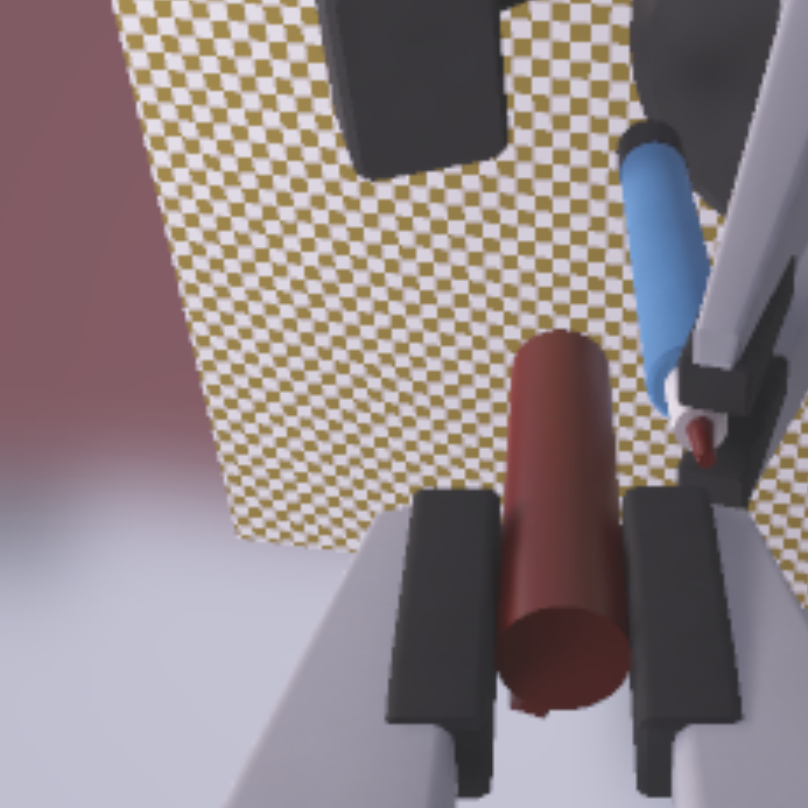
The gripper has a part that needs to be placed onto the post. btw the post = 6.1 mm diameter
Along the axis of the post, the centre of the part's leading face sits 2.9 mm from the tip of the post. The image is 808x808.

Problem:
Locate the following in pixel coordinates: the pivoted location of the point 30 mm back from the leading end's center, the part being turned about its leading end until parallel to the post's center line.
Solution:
[562, 577]
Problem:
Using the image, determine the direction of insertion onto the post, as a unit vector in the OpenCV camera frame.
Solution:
[0.01, -0.51, 0.86]
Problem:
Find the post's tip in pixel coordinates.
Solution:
[706, 460]
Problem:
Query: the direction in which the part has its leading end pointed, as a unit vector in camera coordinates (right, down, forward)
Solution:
[0.01, -0.51, 0.86]
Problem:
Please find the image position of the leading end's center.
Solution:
[560, 371]
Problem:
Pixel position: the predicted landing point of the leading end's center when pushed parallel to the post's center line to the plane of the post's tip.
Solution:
[560, 356]
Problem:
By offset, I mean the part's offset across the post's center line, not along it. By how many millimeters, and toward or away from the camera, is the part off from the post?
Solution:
13.3 mm toward the camera.
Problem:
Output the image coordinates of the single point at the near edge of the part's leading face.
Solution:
[554, 328]
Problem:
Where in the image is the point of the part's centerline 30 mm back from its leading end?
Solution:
[562, 577]
